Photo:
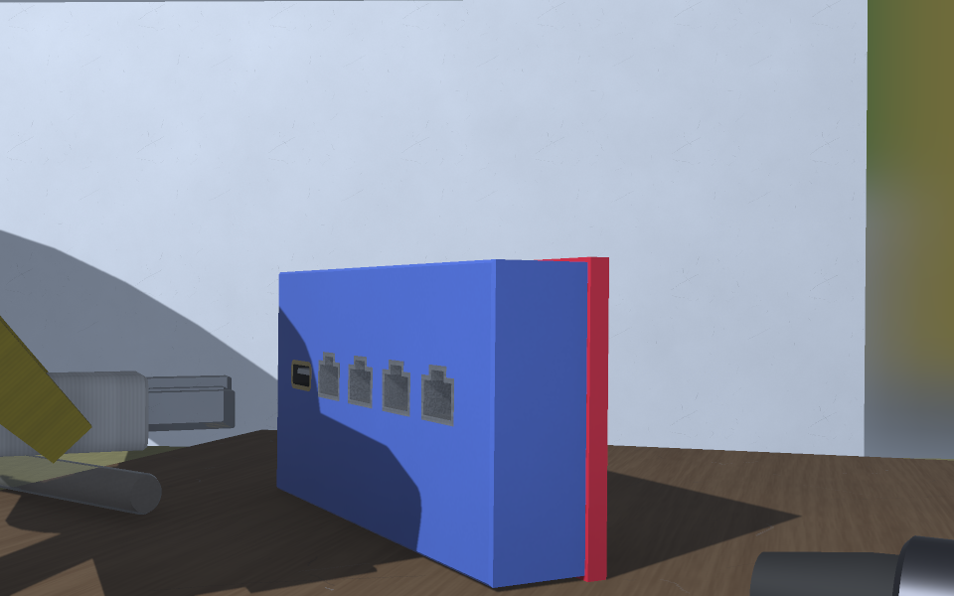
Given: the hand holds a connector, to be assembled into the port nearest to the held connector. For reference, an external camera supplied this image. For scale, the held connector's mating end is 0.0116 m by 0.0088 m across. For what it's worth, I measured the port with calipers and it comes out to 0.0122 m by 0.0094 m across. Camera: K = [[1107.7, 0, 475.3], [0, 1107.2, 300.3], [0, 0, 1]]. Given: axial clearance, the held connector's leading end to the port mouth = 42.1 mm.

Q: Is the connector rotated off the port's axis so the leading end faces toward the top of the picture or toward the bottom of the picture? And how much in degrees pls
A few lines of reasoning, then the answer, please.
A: Leading end at (229, 406)
20 mm back along its center line: (112, 410)
If it were straight, that would be at (114, 410)
The difference has a component of 0.6 px toward the top of the picture
At about 5.81 px/mm, that's 0.6 / 5.81 = 0.1 mm
Its rear end leans asin(0.1 / 20) = 0° that way
Final answer: 0°

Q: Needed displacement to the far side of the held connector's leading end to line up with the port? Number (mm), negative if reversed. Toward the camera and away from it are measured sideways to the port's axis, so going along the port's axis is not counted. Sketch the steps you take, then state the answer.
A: Leading end at (229, 406), port at (437, 399)
Gap along the axis ≈ 42.1 mm
Pushed straight in, it lands at (437, 398)
Its miss has a component of 0.3 px to the near side
Scale that way ≈ 2.26 px/mm
Offset = 0.3 / 2.26 = 0.1 mm
Final answer: 0.1

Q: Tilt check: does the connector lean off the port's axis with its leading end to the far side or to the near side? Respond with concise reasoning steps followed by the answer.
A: Leading end at (229, 406)
20 mm back along its center line: (112, 410)
If it were straight, that would be at (114, 410)
The difference has a component of 2.3 px to the far side
At about 1.13 px/mm, that's 2.3 / 1.13 = 2.0 mm
Its rear end leans asin(2.0 / 20) = 6° that way, so its leading end points to the near side
Final answer: near side
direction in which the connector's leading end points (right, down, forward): [0.92, 0.00, 0.39]
